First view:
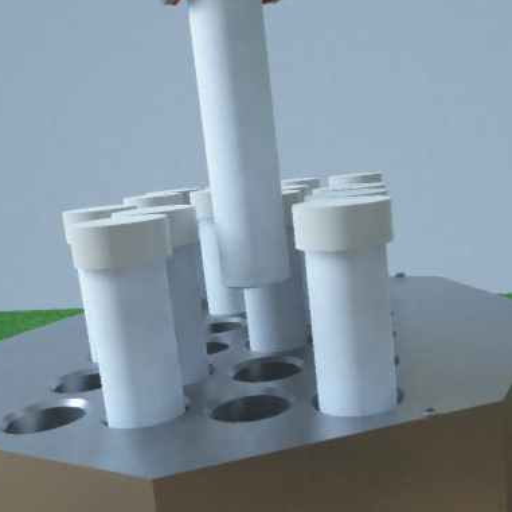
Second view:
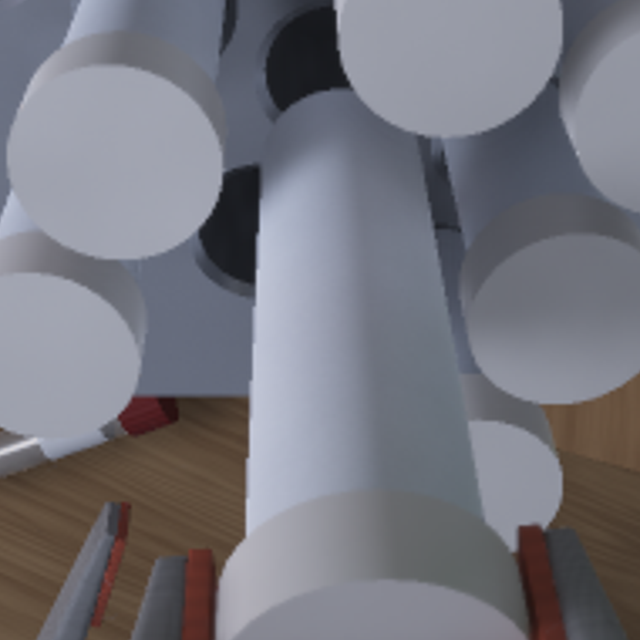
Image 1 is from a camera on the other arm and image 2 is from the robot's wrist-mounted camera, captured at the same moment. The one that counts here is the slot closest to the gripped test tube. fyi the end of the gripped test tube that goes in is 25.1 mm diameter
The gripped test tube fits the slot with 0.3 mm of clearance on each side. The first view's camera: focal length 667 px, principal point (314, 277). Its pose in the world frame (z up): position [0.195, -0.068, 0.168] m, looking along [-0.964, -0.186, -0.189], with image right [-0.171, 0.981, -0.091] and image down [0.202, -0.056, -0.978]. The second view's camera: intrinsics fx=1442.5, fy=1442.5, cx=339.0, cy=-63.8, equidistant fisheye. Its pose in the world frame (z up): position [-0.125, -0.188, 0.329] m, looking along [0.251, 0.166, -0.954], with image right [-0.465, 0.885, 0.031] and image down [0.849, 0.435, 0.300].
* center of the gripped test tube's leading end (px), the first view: (256, 282)
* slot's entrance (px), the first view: (266, 368)
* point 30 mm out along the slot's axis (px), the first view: (258, 290)
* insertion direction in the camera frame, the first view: [0.09, 0.98, 0.19]
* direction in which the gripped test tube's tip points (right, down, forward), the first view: [0.09, 0.98, 0.19]
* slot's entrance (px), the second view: (336, 76)
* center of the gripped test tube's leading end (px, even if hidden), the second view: (340, 158)
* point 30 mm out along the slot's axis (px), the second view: (341, 148)
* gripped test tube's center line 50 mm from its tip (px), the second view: (352, 329)
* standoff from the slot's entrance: 33 mm
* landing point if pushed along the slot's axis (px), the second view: (335, 77)
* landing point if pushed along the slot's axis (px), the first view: (266, 368)
